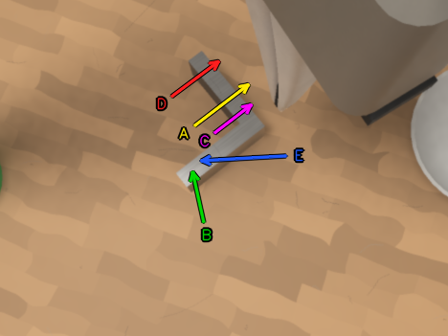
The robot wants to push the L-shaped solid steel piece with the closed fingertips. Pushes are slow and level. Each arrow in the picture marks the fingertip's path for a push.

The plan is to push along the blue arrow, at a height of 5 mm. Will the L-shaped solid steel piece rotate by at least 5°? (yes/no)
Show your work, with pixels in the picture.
The push goes from [285, 155] to [202, 160].
In the picture, it goes mostly left.
The center of mass is at [221, 125].
The push's line passes below the center of mass.
Pushing left, below the center of mass, turns it clockwise.
Answer: yes
